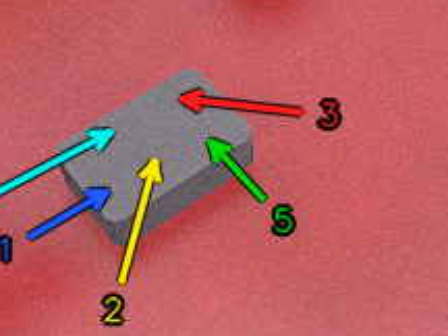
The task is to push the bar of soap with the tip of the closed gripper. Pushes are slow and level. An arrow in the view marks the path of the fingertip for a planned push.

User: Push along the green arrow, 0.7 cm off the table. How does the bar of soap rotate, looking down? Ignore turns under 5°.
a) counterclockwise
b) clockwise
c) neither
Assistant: a
